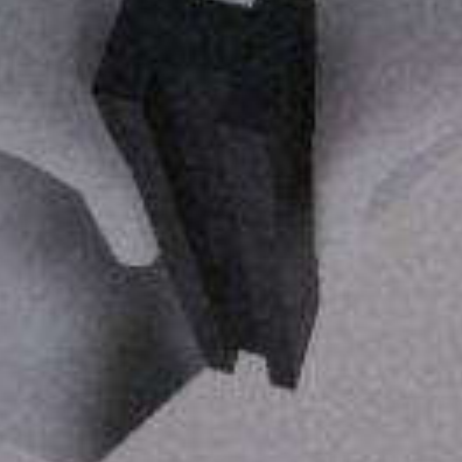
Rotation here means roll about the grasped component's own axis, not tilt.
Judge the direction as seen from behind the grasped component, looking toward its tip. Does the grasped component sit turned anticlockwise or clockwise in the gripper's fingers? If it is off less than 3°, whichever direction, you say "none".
Clockwise
